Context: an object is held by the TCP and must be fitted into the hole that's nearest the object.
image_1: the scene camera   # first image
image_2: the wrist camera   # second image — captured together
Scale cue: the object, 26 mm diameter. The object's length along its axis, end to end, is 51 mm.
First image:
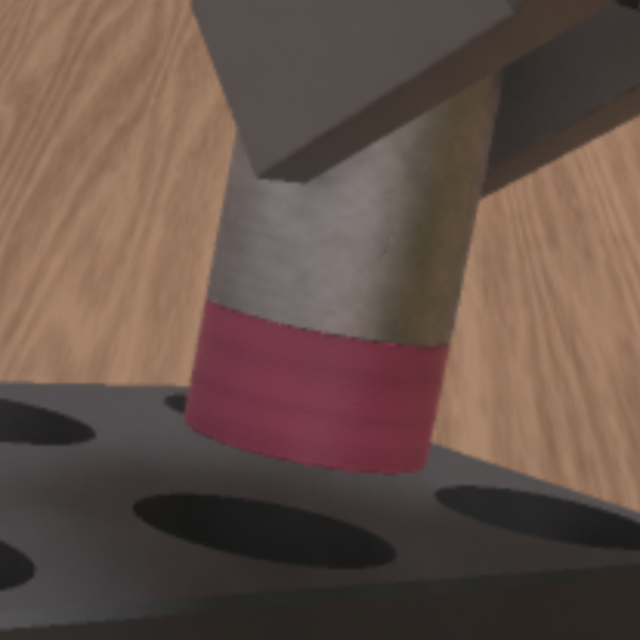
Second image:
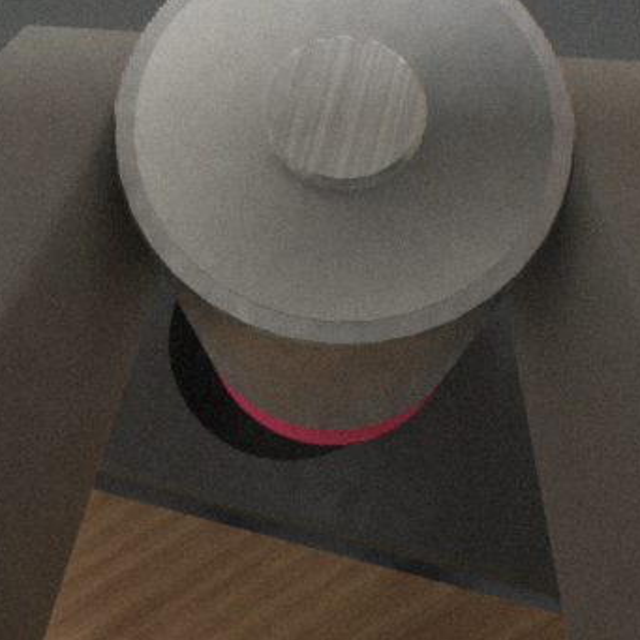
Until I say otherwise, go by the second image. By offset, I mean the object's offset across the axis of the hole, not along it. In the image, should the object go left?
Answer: Yes

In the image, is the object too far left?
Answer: No

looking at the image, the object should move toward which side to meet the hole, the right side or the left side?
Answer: the left side
